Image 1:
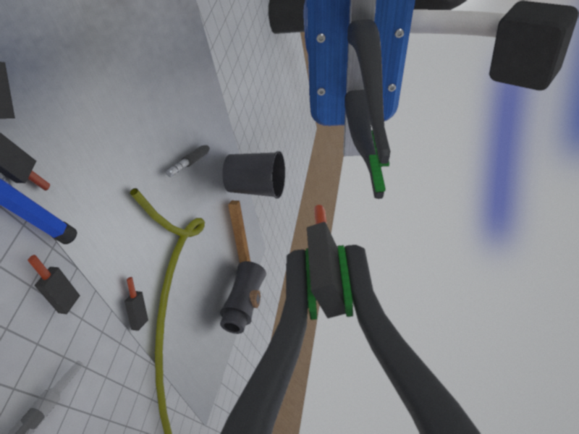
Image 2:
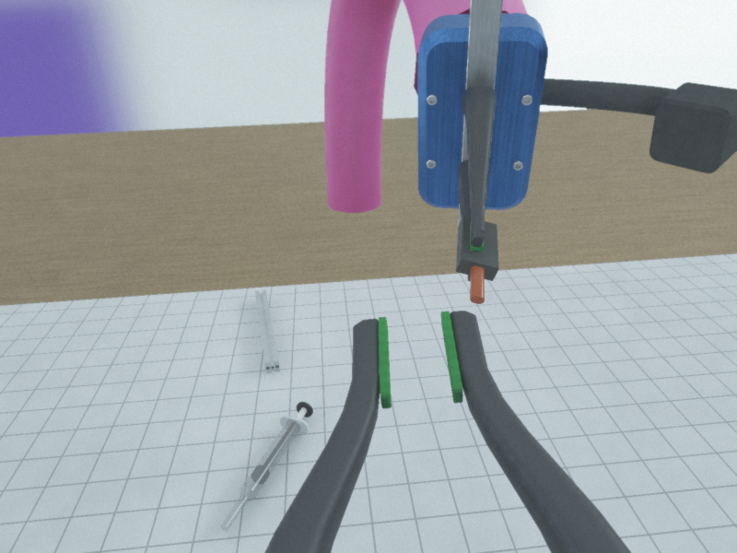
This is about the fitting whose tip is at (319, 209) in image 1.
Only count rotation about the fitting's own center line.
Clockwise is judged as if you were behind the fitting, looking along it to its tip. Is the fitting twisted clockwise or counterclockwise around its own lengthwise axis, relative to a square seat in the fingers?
Counterclockwise

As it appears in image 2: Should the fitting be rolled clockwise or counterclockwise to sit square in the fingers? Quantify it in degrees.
Counterclockwise, 15°

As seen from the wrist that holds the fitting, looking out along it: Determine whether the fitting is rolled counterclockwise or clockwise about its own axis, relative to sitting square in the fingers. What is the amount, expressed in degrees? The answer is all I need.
Counterclockwise, 15°

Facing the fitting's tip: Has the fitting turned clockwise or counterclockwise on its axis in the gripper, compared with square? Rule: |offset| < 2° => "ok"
Clockwise
